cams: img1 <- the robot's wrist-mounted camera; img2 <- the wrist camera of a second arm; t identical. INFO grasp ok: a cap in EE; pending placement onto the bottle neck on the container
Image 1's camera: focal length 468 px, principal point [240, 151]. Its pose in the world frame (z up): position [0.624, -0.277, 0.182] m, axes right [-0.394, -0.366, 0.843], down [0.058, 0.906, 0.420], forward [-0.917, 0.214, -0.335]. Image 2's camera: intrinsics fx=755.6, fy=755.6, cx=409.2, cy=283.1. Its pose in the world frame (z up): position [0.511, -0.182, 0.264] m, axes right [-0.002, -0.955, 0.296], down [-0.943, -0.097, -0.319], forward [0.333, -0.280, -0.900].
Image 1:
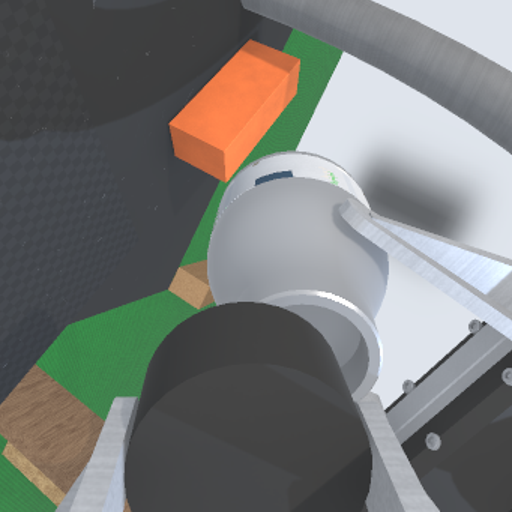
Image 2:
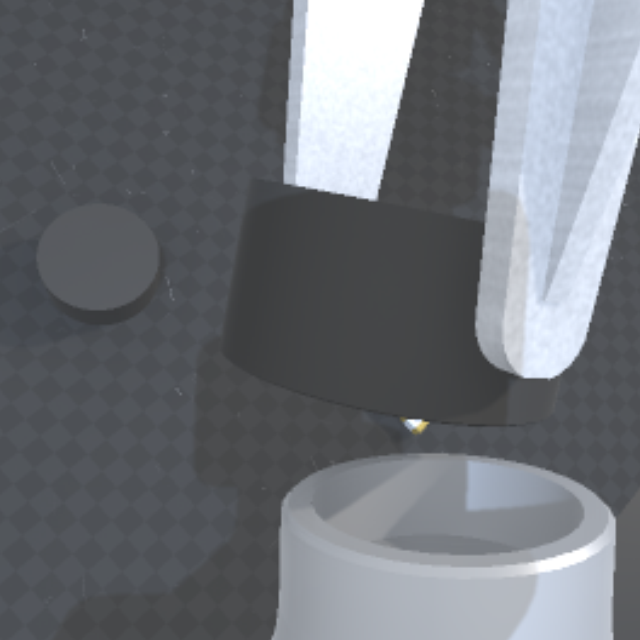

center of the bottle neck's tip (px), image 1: [303, 359]
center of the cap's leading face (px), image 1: [243, 392]
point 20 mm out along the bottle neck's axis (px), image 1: [309, 430]
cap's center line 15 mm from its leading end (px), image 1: [247, 447]
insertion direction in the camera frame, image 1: [0.07, -0.29, 0.95]
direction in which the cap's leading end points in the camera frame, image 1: [-0.05, -0.18, 0.98]
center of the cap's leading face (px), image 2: [387, 372]
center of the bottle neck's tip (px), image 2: [447, 498]
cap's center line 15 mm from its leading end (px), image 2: [410, 259]
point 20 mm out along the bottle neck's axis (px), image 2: [452, 326]
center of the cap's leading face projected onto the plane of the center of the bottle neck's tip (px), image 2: [385, 466]
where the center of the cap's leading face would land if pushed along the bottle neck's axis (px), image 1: [246, 353]

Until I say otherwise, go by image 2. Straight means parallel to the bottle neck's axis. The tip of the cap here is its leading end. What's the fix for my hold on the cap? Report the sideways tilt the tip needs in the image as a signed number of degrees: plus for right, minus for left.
10°

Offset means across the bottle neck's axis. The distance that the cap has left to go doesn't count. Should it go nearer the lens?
Yes

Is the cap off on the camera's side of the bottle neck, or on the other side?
the other side

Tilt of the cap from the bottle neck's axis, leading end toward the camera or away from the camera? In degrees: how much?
1° away

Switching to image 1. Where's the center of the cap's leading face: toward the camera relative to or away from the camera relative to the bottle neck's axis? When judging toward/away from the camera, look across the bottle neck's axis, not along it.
toward

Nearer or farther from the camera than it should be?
nearer
